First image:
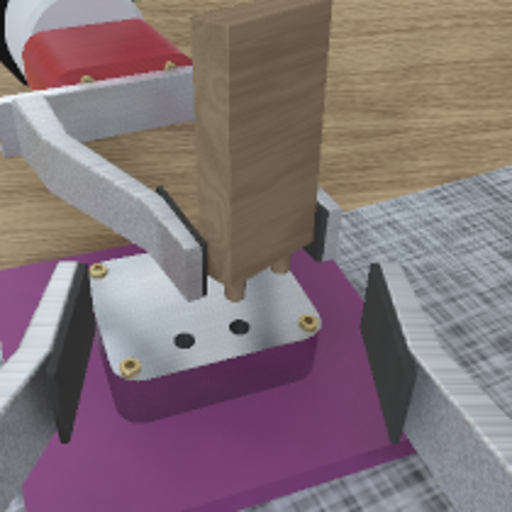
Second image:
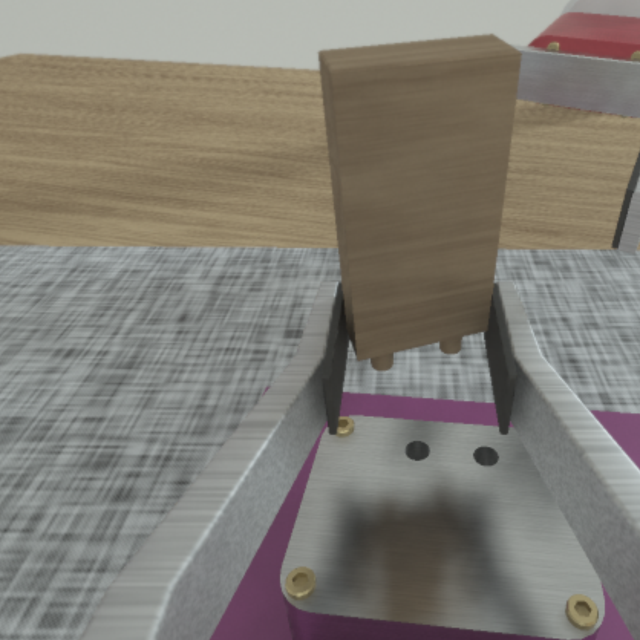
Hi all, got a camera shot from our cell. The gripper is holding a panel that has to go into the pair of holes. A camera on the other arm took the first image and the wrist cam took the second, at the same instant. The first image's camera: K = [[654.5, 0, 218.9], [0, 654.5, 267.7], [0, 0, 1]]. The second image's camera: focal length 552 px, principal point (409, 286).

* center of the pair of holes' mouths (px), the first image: (212, 334)
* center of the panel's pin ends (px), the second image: (416, 356)
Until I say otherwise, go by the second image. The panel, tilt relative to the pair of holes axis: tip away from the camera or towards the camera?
away
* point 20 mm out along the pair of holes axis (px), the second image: (455, 400)
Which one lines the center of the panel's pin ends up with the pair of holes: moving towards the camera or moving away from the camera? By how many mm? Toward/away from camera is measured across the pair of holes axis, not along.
towards, 8.6 mm
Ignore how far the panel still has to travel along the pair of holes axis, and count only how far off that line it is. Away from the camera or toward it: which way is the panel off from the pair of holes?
away
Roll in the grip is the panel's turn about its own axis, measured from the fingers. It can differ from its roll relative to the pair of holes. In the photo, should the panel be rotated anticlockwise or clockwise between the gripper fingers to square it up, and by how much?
It should be rotated 18° clockwise between the fingers.
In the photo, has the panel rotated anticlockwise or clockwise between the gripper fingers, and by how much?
It has rotated 18° anticlockwise between the fingers.
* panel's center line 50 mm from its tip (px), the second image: (418, 190)
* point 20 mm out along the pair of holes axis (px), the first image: (213, 289)
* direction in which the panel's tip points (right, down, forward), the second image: [0.00, 0.77, 0.63]
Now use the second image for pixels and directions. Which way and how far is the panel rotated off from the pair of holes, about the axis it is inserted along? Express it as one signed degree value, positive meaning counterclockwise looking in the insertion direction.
+23°
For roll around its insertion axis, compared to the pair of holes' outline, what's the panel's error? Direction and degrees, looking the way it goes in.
Counterclockwise 23°
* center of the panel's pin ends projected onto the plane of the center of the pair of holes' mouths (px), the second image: (415, 428)
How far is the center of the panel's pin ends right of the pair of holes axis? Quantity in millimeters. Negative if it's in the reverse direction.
-10.5
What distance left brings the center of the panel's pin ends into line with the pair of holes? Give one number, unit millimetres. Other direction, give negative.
-10.5
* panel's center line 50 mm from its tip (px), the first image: (261, 122)
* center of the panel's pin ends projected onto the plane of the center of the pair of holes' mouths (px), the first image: (252, 344)
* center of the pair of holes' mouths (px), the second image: (451, 453)
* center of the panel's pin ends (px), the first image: (258, 283)
